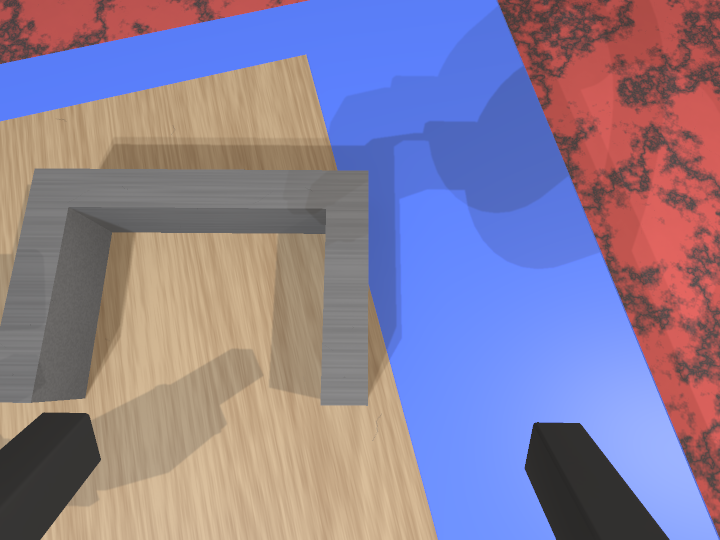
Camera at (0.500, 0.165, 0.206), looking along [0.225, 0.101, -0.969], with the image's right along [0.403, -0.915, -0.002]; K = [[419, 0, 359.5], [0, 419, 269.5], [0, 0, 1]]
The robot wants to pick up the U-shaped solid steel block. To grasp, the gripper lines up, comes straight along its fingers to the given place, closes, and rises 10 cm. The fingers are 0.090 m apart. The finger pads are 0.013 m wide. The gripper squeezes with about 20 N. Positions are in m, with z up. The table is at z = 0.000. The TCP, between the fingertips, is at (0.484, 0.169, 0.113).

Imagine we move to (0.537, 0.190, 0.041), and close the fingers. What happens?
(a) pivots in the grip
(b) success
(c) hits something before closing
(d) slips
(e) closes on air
e

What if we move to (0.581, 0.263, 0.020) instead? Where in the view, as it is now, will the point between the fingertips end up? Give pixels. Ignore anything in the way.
(246, 142)

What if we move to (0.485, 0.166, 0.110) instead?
(329, 439)

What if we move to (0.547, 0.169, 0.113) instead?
(423, 186)

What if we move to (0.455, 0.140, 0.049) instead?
(375, 532)

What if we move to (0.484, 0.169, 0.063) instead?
(329, 418)

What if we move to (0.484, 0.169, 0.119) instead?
(307, 447)

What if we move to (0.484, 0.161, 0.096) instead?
(347, 445)
